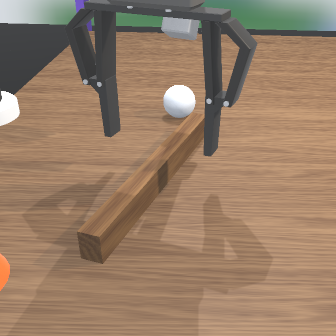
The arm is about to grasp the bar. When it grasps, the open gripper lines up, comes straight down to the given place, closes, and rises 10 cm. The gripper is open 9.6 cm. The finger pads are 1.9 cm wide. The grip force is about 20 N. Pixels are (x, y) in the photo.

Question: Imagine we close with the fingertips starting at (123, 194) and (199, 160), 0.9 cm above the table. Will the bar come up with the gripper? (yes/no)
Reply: no
